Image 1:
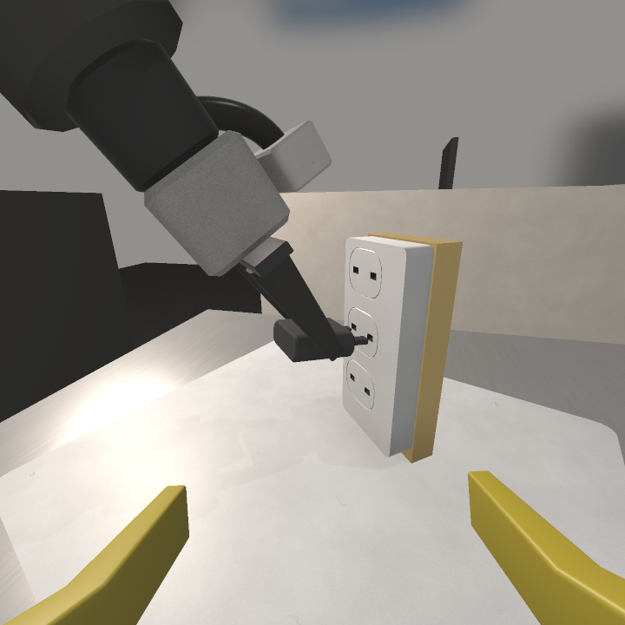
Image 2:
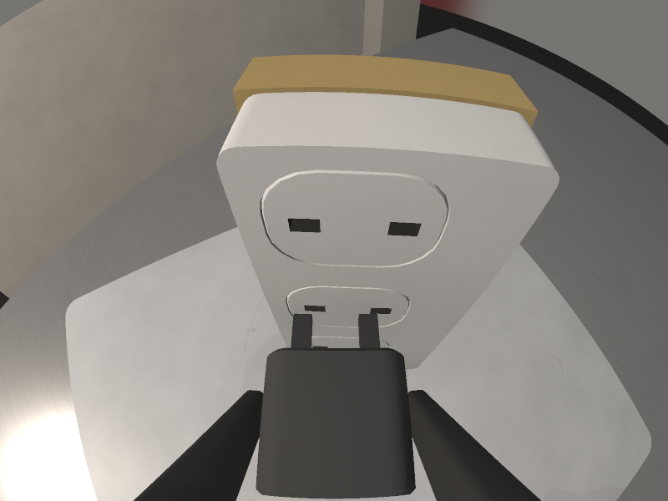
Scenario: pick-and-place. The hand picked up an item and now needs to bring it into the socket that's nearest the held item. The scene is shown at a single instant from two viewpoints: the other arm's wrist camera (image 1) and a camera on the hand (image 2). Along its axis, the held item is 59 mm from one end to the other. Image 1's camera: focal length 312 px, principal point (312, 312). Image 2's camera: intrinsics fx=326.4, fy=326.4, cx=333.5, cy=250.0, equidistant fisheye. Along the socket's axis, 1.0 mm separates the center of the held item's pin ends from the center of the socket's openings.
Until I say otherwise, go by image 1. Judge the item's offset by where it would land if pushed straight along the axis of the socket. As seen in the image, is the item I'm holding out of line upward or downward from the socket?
downward
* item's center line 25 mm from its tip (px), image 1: (328, 336)

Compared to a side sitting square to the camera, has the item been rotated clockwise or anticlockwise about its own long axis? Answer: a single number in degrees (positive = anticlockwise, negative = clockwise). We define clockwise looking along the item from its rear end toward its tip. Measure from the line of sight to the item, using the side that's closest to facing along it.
-23.2
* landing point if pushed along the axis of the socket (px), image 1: (358, 334)

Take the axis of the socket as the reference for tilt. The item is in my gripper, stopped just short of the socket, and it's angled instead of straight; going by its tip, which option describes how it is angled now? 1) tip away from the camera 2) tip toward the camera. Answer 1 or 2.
1

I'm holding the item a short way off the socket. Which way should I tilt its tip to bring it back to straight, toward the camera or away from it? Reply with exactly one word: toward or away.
toward

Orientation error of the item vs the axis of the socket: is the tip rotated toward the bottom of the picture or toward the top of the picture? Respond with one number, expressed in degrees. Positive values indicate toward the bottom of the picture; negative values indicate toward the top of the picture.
5.7

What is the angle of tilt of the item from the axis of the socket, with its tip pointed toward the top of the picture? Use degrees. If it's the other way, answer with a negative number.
-5.7
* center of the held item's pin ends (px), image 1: (357, 334)
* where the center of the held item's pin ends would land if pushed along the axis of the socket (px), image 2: (335, 313)
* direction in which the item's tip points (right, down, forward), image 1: [0.89, -0.03, 0.45]
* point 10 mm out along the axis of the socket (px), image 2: (347, 338)
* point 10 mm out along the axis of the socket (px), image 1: (349, 334)

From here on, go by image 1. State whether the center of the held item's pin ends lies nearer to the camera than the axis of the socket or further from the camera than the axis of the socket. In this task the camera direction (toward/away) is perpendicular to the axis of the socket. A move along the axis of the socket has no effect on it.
further

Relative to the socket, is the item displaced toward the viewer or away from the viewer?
Away from the viewer
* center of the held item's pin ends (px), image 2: (335, 316)
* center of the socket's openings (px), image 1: (361, 332)
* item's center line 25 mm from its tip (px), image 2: (335, 385)
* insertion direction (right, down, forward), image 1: [0.92, -0.14, 0.37]
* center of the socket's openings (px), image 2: (347, 310)
